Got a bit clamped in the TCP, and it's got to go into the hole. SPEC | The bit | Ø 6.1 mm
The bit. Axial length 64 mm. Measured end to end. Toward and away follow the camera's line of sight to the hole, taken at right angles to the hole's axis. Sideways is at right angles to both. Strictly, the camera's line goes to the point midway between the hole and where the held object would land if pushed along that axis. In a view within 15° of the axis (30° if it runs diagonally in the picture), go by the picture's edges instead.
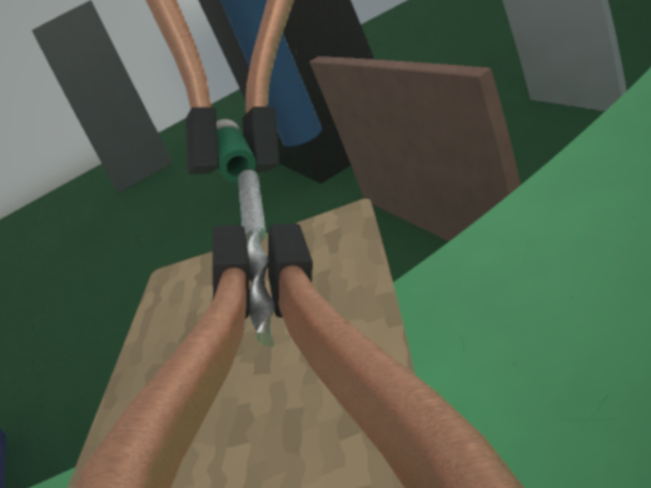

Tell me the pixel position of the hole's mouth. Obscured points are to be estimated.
[237, 166]

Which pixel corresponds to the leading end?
[248, 177]

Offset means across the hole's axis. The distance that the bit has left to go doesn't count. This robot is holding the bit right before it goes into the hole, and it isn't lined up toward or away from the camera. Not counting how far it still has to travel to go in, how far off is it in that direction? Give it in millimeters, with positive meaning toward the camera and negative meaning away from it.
-1.7 mm

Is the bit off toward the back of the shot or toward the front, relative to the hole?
Toward the back

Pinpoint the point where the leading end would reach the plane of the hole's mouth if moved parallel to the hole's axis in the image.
[243, 168]

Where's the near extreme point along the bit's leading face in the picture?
[245, 171]

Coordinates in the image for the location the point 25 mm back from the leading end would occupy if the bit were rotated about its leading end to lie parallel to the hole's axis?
[270, 224]

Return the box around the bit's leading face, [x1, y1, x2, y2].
[240, 170, 256, 184]

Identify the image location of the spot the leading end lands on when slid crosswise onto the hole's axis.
[241, 175]

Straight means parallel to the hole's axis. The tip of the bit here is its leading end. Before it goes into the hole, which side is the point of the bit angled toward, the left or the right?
It's angled toward the right.

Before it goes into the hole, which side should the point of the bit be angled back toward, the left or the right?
It should be angled back toward the left.

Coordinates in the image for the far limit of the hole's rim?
[241, 175]

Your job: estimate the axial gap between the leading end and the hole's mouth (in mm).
5.6
